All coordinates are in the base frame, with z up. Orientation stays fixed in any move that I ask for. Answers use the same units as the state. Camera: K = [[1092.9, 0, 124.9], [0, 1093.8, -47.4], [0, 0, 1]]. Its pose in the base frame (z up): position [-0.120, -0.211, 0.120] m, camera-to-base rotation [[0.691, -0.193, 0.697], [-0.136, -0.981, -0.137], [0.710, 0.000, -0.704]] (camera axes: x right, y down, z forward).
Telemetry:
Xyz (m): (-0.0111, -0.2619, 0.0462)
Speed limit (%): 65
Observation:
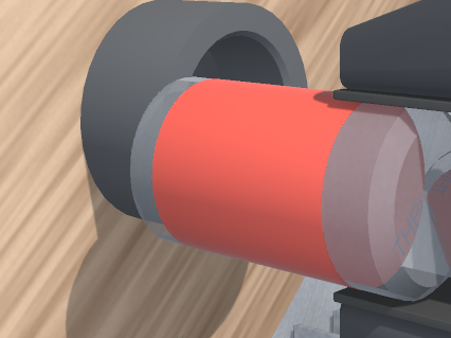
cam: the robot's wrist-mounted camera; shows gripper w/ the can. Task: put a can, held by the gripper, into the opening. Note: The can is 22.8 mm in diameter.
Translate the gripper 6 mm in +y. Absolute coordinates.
(-0.0111, -0.2559, 0.0462)
